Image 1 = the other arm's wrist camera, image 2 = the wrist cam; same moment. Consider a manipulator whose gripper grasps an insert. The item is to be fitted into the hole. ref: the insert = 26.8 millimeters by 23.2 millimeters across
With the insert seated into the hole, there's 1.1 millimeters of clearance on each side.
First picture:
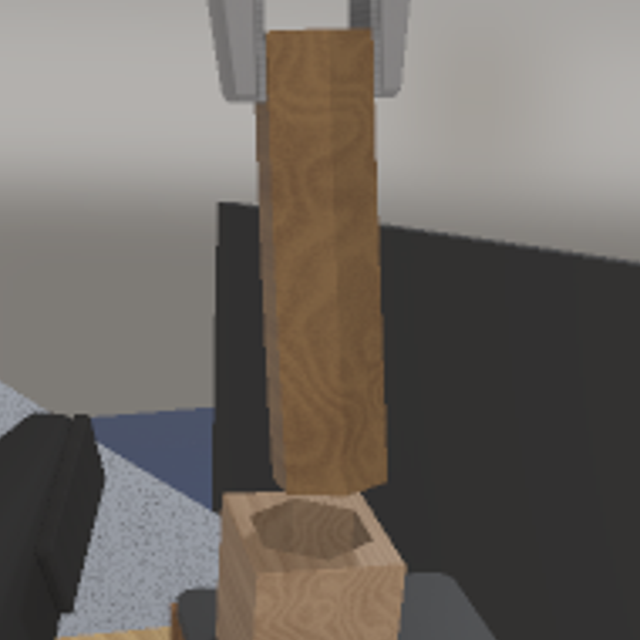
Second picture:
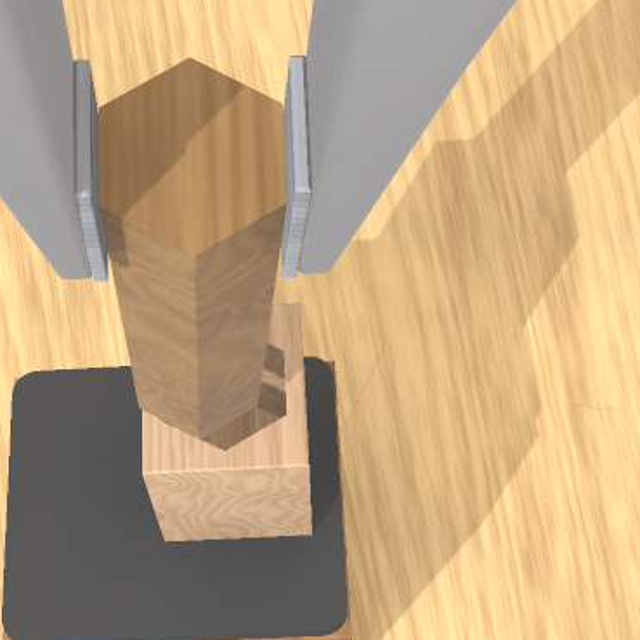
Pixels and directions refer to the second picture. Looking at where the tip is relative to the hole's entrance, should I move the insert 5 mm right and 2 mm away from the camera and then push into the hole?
Not yet. Swing the insert's rear end 3.0° left and 11.7° away from the camera, pivoting on its tip. Then make that move, and guide it straight in.
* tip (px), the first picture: [329, 479]
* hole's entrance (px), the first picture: [310, 528]
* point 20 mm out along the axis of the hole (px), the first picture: [317, 448]
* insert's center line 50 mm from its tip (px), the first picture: [319, 259]
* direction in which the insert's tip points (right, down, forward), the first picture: [0.02, 0.99, 0.14]
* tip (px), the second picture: [197, 373]
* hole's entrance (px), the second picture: [223, 385]
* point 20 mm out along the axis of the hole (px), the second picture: [215, 339]
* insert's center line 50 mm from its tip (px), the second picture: [195, 287]
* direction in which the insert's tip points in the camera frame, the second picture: [-0.01, 0.23, 0.97]
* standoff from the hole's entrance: 11 mm
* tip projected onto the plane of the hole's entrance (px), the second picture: [202, 397]
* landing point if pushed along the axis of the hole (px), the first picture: [325, 521]

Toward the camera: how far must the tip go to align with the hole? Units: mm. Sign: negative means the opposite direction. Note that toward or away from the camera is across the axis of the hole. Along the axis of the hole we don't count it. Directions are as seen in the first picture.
4
